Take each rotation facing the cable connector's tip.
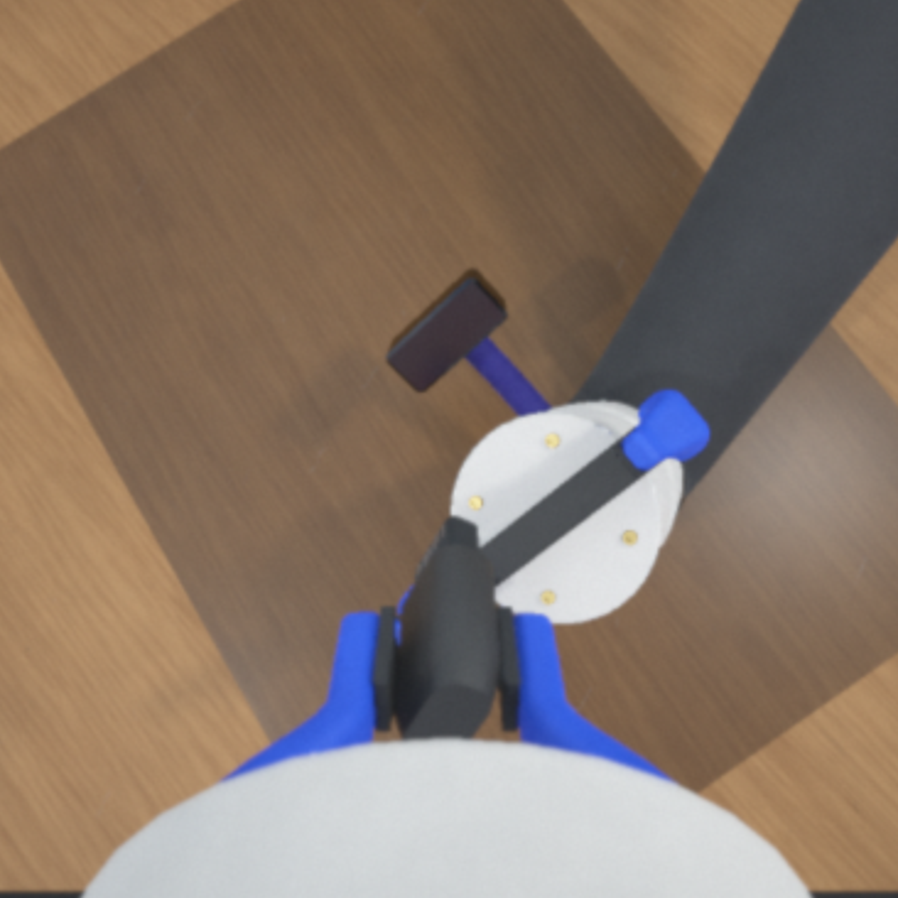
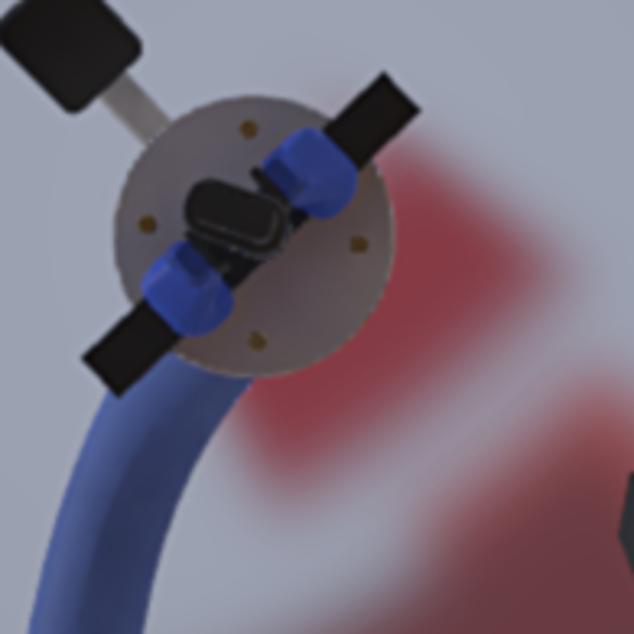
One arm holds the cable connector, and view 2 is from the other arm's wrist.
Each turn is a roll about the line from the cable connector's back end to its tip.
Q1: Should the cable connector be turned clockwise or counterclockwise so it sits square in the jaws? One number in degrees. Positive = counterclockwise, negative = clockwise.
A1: -27

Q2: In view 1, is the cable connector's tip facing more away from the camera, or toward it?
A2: away

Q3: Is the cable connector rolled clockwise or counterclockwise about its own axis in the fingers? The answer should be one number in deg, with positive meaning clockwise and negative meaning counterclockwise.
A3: -27

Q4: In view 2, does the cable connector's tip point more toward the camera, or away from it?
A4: toward
